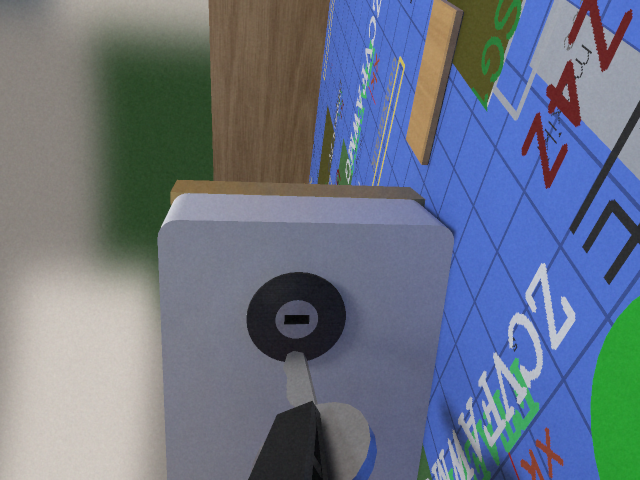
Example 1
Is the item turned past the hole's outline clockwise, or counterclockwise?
counterclockwise
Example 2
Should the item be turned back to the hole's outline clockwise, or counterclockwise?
clockwise
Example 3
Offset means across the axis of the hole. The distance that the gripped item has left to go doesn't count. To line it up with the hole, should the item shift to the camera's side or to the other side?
the camera's side
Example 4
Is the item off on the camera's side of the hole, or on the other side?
the other side
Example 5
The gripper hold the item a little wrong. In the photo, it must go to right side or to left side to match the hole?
Right side
